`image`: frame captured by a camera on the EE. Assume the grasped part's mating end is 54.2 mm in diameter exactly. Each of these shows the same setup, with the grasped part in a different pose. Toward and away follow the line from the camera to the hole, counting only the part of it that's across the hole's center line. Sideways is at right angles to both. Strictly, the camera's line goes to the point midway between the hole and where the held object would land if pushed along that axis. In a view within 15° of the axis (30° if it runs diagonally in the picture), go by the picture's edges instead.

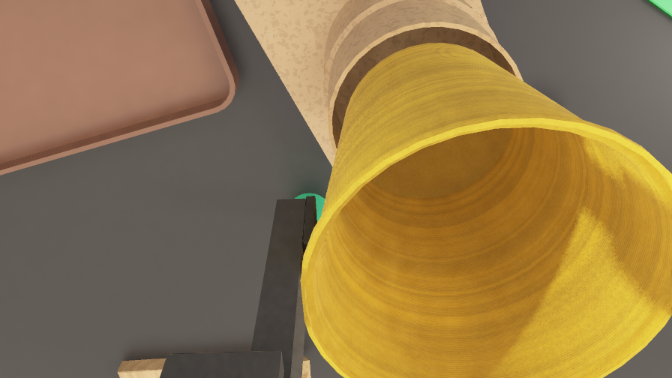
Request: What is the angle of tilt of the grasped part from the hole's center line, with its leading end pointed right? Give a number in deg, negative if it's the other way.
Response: 0
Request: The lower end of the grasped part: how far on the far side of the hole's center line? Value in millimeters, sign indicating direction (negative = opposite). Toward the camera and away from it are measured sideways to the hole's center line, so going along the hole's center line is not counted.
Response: +1.9
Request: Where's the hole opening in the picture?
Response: (426, 122)
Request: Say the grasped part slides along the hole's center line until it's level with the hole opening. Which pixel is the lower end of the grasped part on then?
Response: (428, 127)
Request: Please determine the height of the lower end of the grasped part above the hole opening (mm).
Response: 0.2 mm

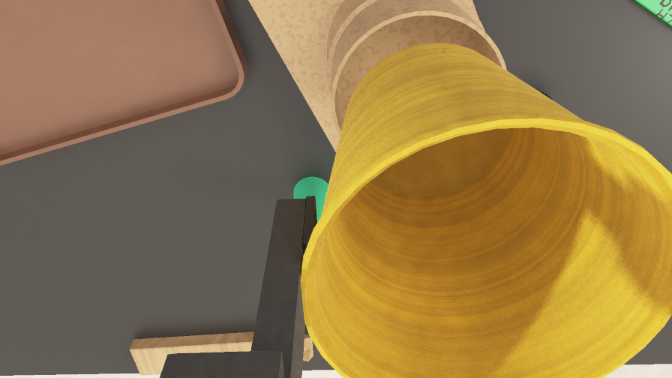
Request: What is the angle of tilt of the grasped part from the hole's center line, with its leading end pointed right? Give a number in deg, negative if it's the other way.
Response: 0
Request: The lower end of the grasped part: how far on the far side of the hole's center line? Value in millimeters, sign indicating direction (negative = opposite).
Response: 0.0
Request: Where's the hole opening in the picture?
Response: (419, 102)
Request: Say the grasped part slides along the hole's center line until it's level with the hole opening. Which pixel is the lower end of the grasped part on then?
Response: (419, 102)
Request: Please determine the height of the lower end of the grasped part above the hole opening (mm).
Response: 21.3 mm

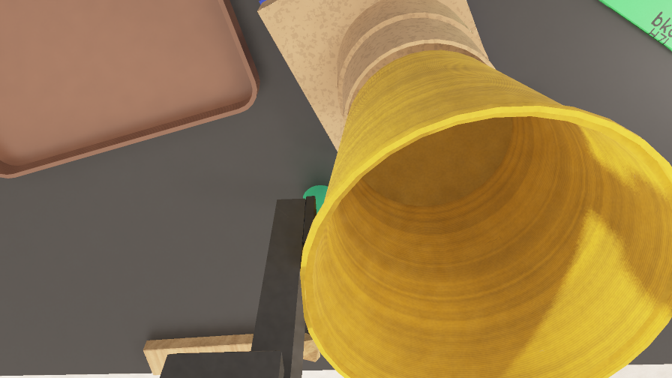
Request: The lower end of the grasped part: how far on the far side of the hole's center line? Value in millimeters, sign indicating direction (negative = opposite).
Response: -10.1
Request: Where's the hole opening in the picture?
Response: (425, 121)
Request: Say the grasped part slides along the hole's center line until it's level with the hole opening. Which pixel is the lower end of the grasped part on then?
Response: (416, 98)
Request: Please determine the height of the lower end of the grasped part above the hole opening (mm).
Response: 30.7 mm

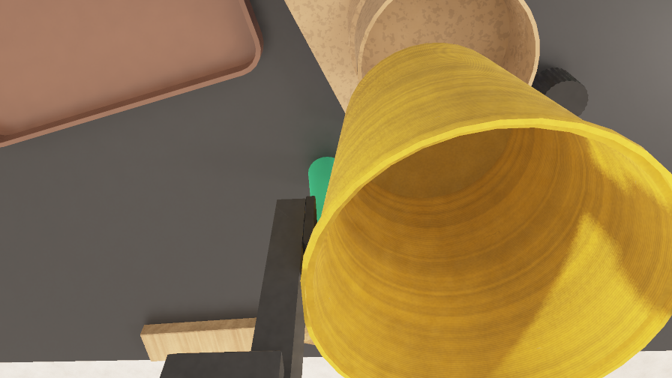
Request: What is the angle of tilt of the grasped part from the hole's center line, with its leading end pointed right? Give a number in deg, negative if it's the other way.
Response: 0
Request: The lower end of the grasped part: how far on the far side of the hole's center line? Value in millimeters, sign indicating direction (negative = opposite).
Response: +6.1
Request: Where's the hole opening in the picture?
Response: (447, 66)
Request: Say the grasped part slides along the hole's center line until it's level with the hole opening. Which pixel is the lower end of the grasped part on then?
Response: (418, 99)
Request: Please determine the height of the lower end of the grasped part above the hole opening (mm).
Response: 24.2 mm

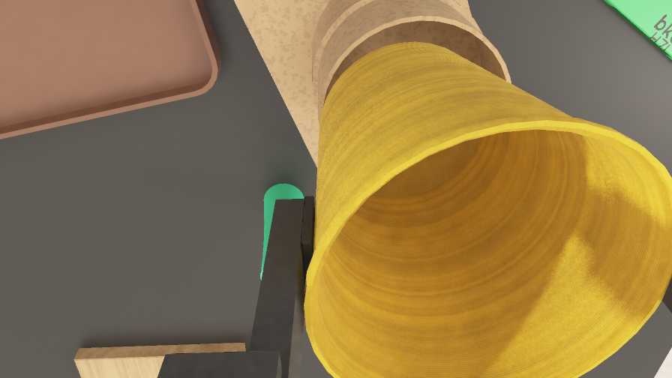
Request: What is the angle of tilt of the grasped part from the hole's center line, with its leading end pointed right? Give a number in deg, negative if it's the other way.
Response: -4
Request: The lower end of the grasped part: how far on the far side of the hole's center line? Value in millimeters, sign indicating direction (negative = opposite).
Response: +0.2
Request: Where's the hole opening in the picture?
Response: (415, 115)
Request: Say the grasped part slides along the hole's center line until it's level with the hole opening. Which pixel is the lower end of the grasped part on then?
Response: (402, 121)
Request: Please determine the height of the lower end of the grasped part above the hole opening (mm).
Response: 4.2 mm

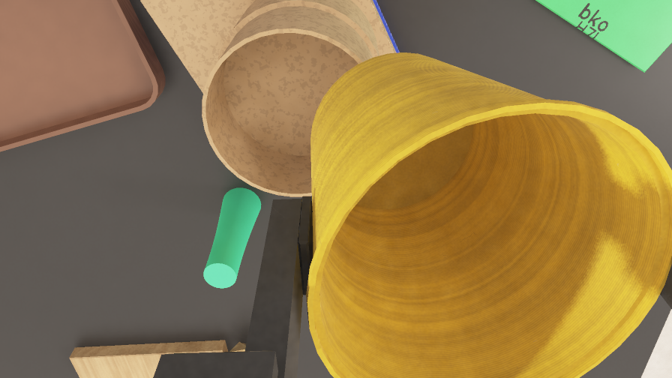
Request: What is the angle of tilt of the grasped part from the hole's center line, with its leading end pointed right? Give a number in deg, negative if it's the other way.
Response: -10
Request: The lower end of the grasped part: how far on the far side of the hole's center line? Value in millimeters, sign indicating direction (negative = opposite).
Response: -0.5
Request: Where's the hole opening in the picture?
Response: (293, 120)
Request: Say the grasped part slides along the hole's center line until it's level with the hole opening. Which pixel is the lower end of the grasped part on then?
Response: (391, 119)
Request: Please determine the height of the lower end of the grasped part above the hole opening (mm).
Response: 13.8 mm

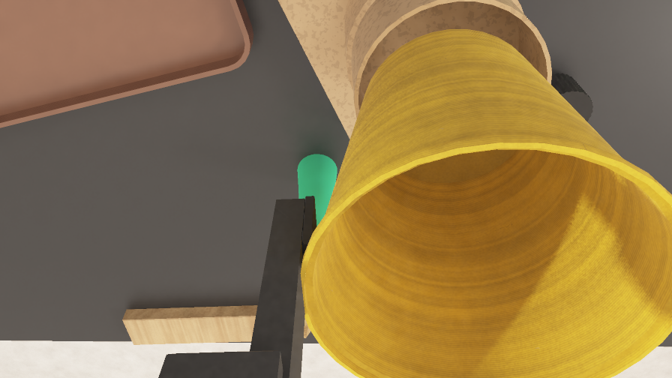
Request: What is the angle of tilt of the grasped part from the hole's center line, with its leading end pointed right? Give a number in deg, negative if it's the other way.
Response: +4
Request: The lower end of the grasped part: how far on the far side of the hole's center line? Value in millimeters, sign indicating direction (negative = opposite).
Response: +1.6
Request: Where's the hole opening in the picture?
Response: (451, 96)
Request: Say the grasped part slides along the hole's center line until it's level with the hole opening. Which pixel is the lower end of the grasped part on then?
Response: (444, 103)
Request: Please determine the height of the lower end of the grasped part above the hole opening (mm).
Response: 6.9 mm

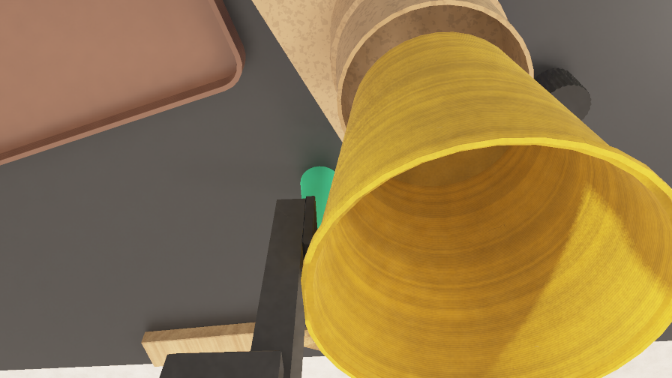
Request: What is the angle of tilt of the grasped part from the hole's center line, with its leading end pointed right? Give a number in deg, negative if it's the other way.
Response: +2
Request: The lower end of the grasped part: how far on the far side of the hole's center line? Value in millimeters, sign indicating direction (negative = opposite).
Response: +2.9
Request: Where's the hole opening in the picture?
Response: (434, 100)
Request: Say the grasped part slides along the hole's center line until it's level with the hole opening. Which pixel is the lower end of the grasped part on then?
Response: (434, 108)
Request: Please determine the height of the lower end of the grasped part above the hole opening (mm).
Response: 5.9 mm
